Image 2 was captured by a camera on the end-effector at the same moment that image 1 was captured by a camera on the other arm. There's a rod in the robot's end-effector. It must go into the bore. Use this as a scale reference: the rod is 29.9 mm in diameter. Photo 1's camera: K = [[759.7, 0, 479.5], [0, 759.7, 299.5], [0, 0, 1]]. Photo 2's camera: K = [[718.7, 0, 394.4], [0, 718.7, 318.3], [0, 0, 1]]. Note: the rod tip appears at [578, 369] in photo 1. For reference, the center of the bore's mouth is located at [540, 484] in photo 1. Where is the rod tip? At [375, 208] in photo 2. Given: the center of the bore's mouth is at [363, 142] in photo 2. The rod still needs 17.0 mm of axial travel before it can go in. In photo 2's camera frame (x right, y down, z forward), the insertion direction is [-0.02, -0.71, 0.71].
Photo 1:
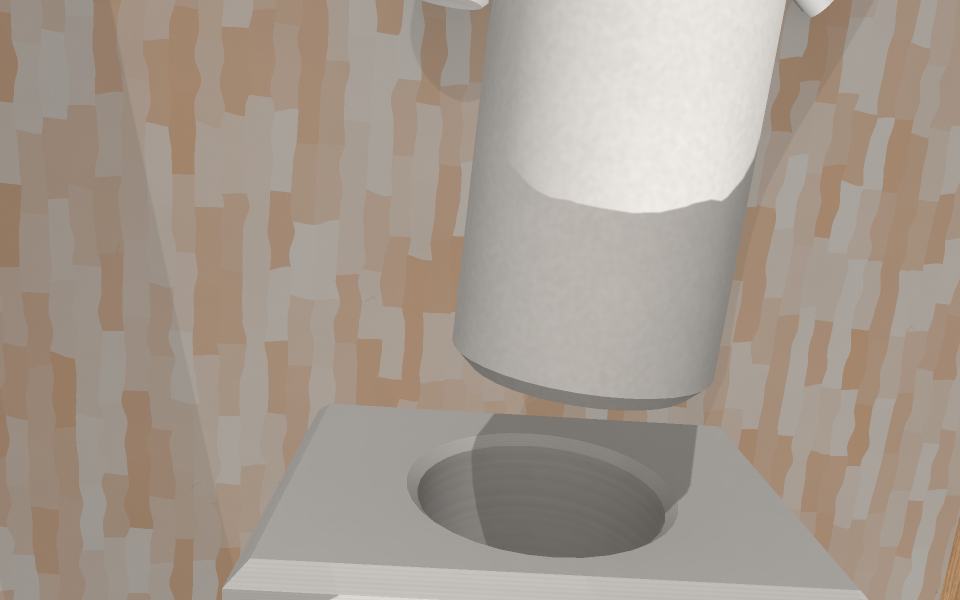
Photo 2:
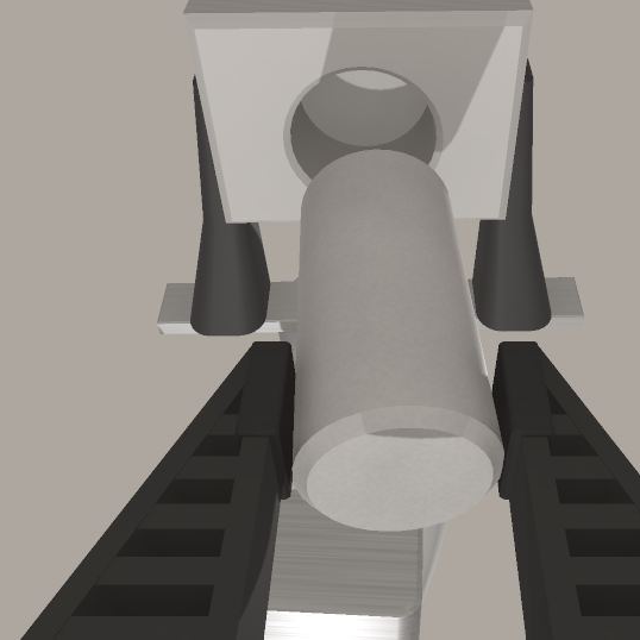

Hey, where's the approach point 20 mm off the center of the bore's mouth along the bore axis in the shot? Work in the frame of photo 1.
[554, 332]
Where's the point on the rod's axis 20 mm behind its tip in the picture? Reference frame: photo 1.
[604, 197]
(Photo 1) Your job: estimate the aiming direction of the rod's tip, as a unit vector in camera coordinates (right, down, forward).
[-0.12, 0.97, 0.21]
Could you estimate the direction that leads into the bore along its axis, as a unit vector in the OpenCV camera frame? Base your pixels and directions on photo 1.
[-0.07, 0.98, 0.21]
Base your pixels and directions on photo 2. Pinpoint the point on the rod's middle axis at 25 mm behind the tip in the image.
[383, 293]
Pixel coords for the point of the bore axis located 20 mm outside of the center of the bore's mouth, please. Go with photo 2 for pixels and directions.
[362, 197]
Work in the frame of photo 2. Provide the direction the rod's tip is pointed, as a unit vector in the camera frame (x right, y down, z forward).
[-0.07, -0.70, 0.71]
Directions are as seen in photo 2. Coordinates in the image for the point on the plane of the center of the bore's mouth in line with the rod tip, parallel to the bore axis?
[375, 162]
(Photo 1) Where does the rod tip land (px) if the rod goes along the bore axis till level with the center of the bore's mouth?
[564, 504]
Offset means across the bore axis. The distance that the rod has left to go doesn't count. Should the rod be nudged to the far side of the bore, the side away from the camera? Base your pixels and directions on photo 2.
No
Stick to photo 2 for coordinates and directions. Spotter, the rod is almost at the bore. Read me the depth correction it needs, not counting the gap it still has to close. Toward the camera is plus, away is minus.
+4.8 mm
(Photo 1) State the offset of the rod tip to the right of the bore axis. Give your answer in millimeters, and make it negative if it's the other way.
+3.2
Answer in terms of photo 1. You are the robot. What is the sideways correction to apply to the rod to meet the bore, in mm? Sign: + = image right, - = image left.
-3.2 mm
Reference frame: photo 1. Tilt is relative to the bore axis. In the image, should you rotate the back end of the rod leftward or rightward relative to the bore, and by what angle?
Leftward, 3°
